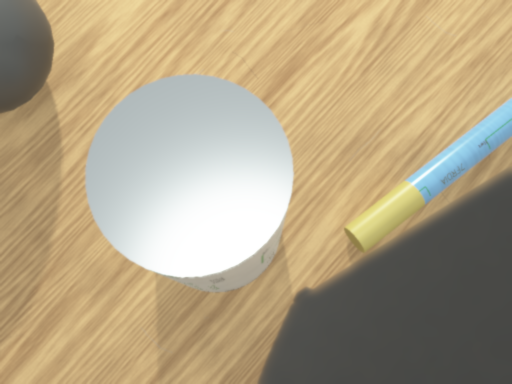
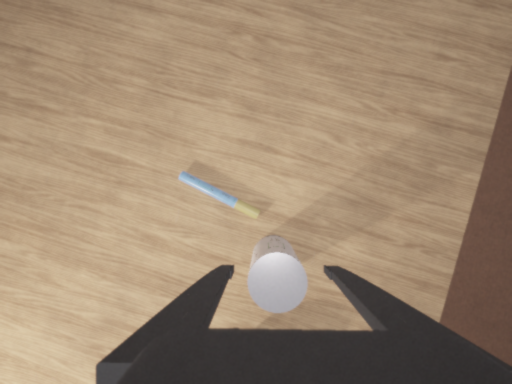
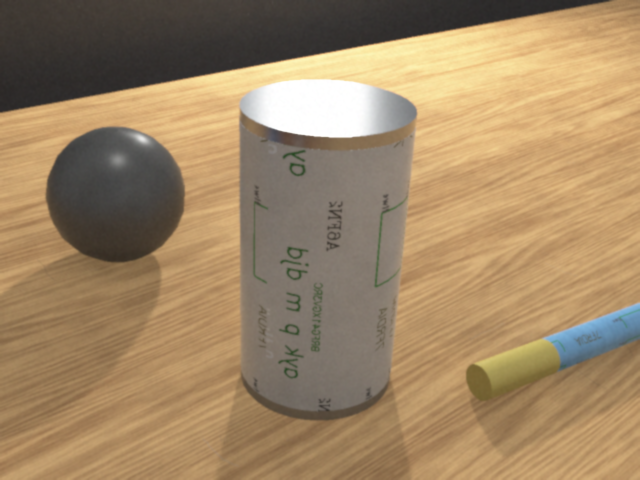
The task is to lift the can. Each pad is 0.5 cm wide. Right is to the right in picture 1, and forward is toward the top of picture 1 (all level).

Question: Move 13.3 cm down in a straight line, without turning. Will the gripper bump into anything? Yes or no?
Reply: No
